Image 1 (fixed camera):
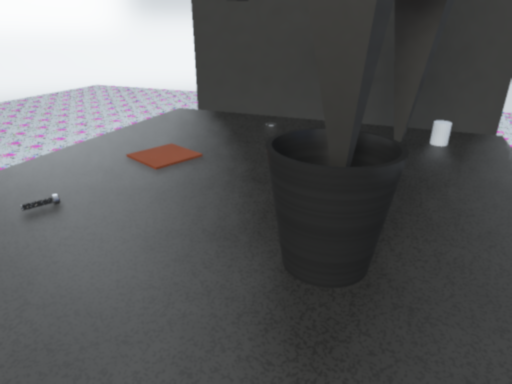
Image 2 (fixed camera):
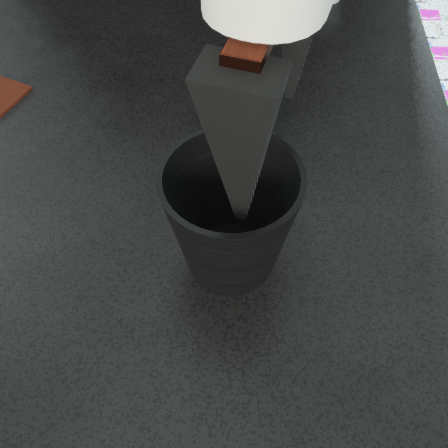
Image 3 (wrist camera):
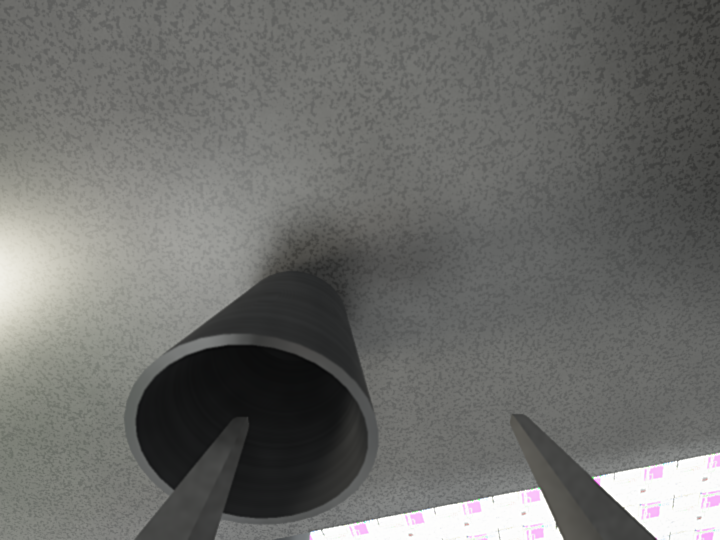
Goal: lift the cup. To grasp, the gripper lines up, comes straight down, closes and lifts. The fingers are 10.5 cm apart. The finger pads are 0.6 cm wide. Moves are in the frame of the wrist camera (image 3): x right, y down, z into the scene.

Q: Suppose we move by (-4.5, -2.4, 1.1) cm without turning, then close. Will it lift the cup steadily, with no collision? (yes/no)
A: yes
